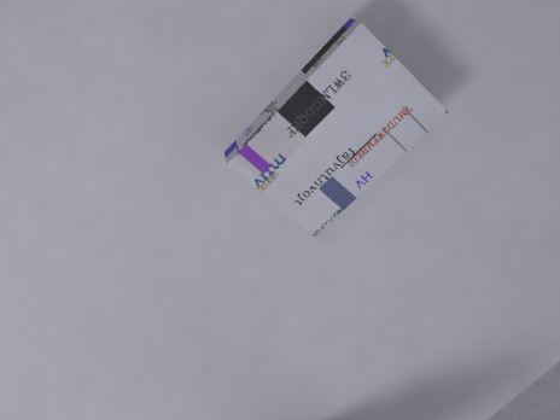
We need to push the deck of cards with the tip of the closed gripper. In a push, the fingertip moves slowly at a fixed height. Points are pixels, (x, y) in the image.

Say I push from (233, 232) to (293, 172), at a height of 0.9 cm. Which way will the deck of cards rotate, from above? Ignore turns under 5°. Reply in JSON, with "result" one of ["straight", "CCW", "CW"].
{"result": "straight"}
